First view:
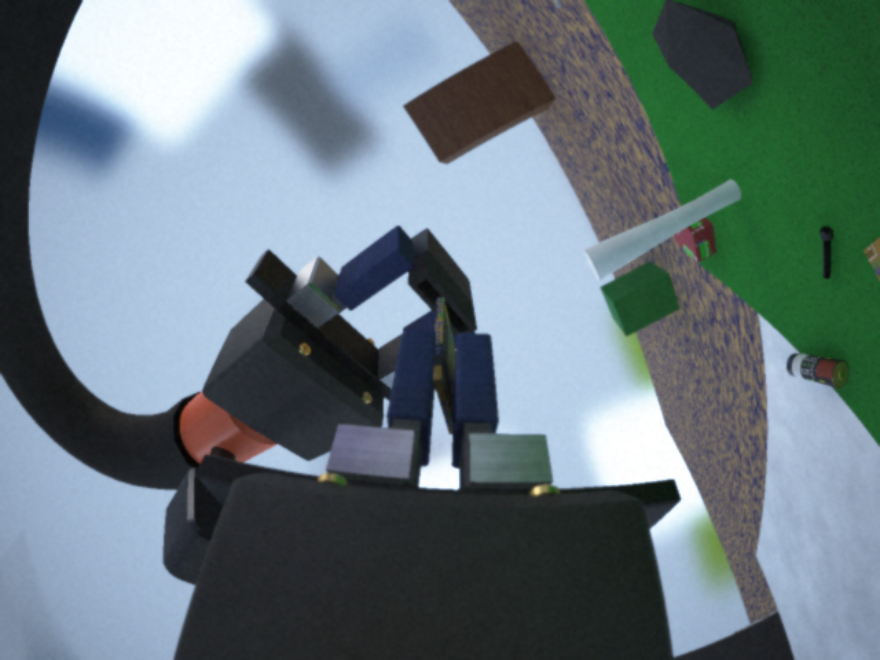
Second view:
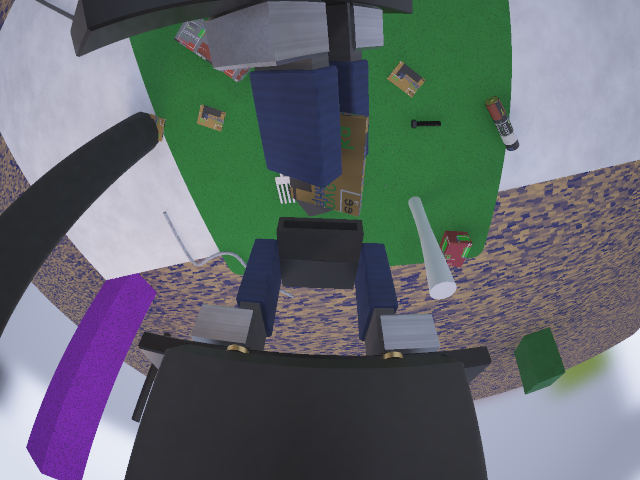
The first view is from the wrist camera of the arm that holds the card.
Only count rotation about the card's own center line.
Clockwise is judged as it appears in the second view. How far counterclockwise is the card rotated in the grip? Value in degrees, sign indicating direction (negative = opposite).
12

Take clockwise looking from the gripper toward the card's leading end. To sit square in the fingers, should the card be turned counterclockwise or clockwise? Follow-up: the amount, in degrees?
Clockwise, 12°
